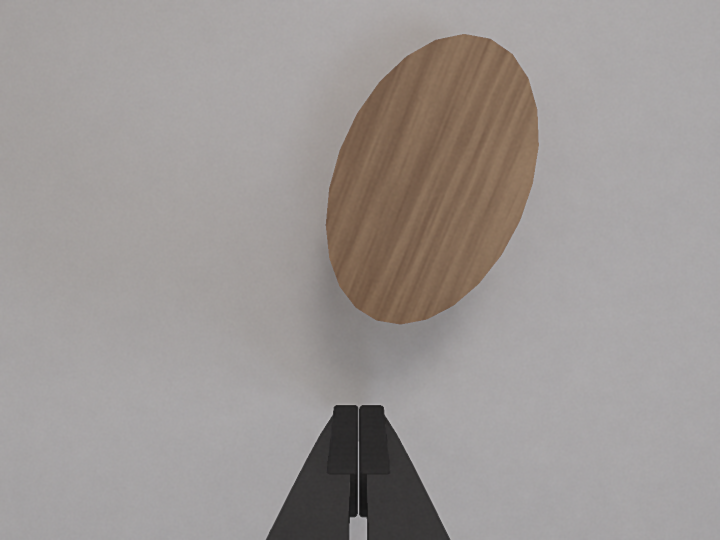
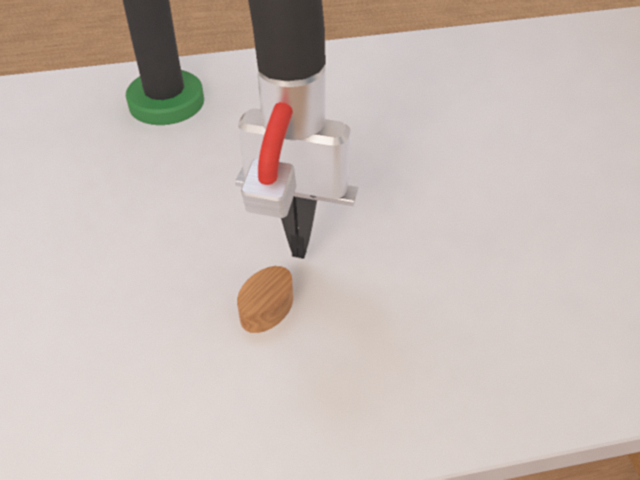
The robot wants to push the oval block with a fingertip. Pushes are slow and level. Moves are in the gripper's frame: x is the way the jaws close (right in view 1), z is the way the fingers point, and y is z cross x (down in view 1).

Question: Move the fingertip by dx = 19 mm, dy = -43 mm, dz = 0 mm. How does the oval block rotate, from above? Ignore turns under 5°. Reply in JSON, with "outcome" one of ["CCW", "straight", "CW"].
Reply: {"outcome": "CCW"}
